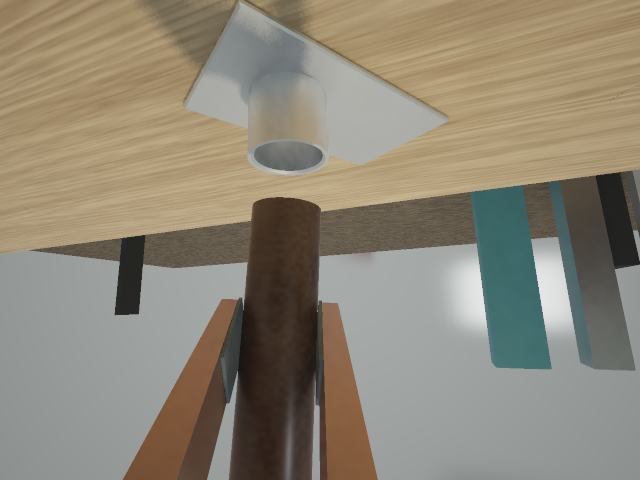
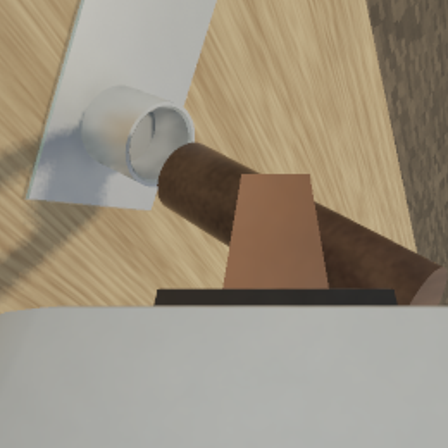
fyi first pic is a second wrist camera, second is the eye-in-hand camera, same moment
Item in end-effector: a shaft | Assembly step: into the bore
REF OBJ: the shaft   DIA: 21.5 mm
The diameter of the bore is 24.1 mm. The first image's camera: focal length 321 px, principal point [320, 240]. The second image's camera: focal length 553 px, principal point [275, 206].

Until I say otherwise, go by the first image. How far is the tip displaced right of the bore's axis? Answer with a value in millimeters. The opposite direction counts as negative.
-1

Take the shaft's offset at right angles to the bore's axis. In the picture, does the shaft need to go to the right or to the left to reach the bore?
It needs to go to the right.

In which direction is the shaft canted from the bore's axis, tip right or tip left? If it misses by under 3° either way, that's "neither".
Right

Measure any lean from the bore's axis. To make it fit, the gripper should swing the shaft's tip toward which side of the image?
Left

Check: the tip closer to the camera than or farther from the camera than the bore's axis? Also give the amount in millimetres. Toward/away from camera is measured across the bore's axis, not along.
Closer, 8 mm

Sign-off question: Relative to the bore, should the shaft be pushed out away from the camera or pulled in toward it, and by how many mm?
Out away from the camera, 8 mm
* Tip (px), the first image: [287, 209]
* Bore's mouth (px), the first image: [288, 159]
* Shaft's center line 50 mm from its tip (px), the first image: [276, 380]
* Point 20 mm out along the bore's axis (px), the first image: [289, 214]
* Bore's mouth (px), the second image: [162, 145]
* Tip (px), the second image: [186, 176]
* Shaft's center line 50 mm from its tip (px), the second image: [320, 253]
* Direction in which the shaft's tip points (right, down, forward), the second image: [-0.74, -0.40, 0.53]
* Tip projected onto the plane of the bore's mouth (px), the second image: [142, 156]
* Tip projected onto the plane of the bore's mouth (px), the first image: [286, 148]

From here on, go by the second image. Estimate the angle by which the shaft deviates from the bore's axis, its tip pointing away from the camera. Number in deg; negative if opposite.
-1.3
